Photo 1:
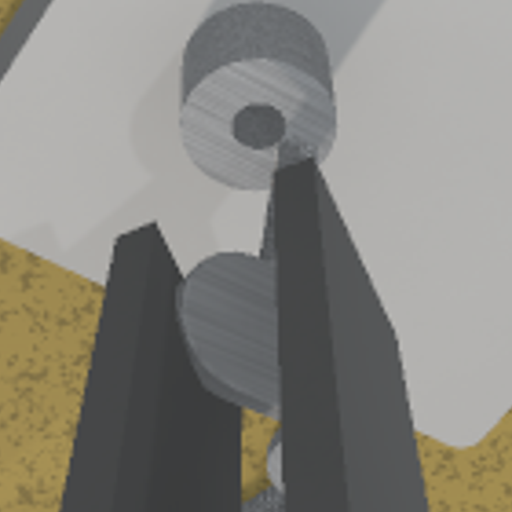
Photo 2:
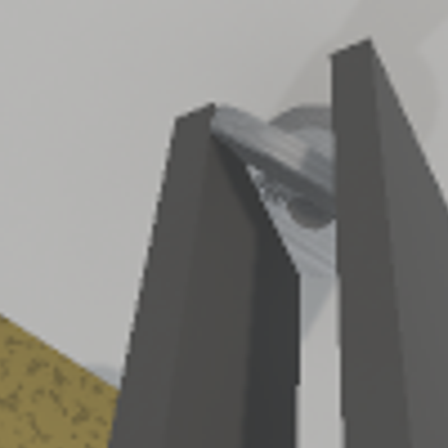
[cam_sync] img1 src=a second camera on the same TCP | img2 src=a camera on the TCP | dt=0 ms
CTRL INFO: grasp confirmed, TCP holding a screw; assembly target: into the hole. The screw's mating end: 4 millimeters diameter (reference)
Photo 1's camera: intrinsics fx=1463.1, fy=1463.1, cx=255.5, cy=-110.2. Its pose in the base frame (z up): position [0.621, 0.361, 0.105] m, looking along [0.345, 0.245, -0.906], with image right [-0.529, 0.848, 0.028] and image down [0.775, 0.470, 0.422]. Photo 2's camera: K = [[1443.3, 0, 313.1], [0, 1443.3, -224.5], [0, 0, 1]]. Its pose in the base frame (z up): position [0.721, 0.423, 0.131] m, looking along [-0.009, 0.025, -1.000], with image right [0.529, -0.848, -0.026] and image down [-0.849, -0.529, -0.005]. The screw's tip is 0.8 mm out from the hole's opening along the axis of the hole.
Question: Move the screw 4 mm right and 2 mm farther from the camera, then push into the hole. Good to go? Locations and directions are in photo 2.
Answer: No. Swing the screw's tail end 7° left and 20° farther from the camera, pivoting on its tip. Then make that move, and slide it straight in.
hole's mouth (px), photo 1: [258, 126]
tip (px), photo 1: [297, 150]
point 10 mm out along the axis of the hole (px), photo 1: [262, 192]
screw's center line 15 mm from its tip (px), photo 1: [276, 292]
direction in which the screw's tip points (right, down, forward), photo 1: [0.14, -0.68, 0.72]
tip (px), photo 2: [275, 183]
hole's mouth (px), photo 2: [313, 203]
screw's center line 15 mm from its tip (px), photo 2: [296, 174]
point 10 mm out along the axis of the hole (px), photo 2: [310, 235]
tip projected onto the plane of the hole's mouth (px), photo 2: [276, 181]
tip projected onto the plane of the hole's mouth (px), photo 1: [297, 145]
